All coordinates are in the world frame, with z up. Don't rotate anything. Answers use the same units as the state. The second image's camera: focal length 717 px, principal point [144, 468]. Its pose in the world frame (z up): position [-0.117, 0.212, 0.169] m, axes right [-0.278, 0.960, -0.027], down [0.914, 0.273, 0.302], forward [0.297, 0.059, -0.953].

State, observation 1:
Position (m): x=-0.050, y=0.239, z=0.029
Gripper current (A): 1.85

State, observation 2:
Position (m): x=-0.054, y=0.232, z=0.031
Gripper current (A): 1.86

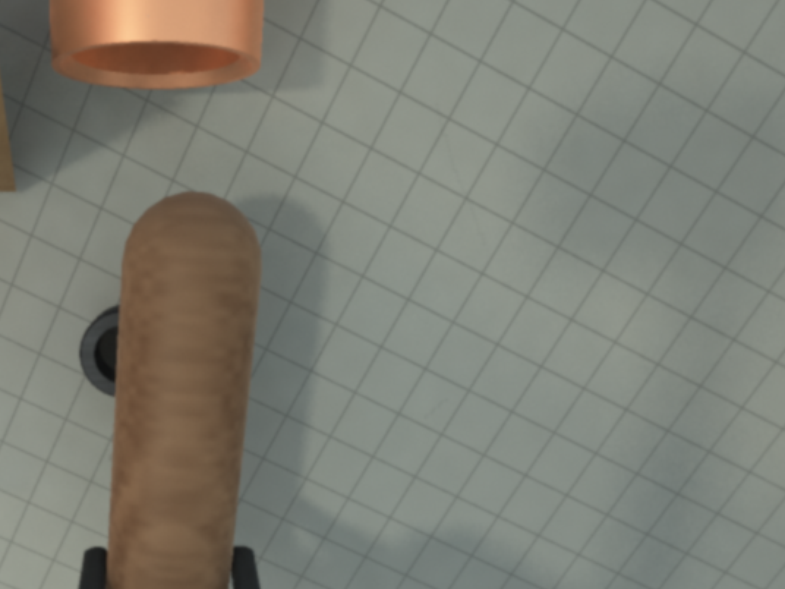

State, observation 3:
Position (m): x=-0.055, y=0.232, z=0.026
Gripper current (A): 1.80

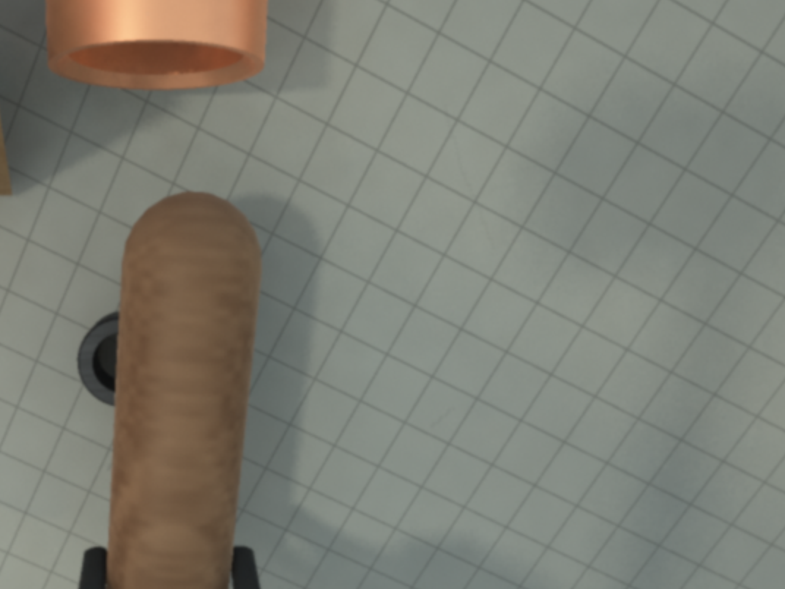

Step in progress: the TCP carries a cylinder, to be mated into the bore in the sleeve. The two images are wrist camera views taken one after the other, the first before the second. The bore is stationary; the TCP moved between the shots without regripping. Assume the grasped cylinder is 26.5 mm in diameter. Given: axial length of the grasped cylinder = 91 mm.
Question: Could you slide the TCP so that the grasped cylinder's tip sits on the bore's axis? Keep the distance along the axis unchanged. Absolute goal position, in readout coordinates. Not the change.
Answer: x=-0.053, y=0.224, z=0.025
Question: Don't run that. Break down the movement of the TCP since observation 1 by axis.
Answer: x=-0.005, y=-0.007, z=-0.003
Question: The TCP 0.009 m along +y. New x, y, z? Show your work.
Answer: Now at x=-0.055, y=0.232, z=0.026
Move by x=0.000, y=0.009, z=0.000
x: -0.055 + 0.000 = -0.055
y: 0.232 + 0.009 = 0.241
z: 0.026 + 0.000 = 0.026
So: x=-0.055, y=0.241, z=0.026
